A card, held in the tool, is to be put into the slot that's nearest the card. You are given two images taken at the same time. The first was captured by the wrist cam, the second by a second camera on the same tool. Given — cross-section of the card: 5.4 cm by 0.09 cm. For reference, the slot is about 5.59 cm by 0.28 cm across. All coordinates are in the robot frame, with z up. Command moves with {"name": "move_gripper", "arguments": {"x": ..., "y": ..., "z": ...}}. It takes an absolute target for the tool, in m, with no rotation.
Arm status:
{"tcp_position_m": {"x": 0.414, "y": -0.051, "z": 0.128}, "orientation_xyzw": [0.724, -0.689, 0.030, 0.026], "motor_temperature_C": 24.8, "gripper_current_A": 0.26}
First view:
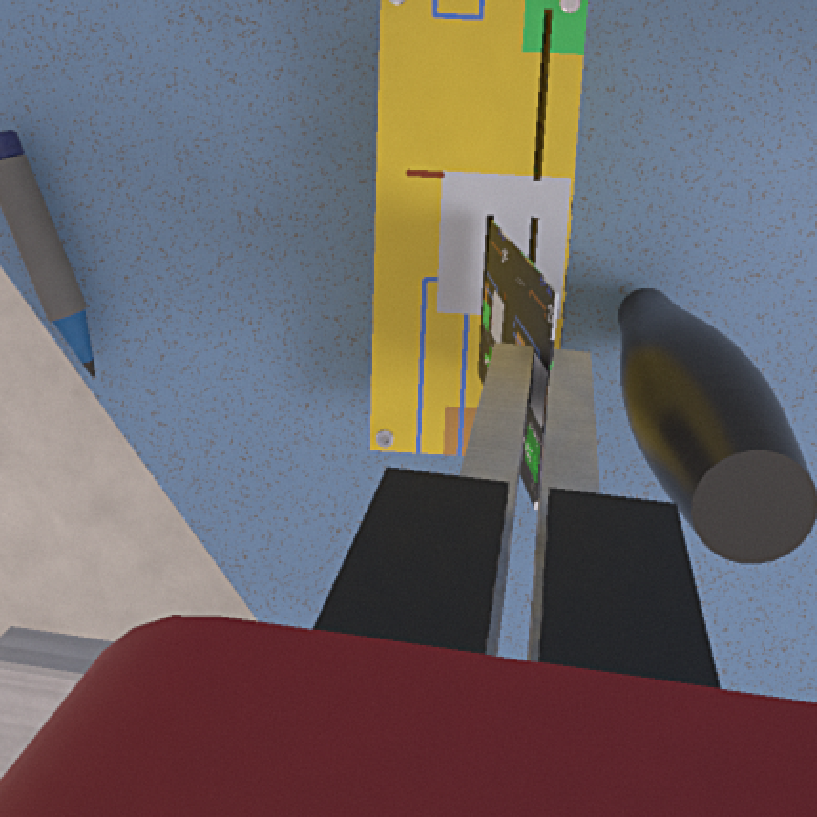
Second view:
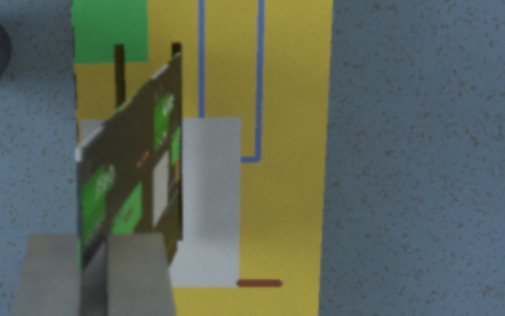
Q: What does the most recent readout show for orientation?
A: [0.724, -0.689, 0.030, 0.026]
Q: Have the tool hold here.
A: {"name": "move_gripper", "arguments": {"x": 0.414, "y": -0.051, "z": 0.128}}
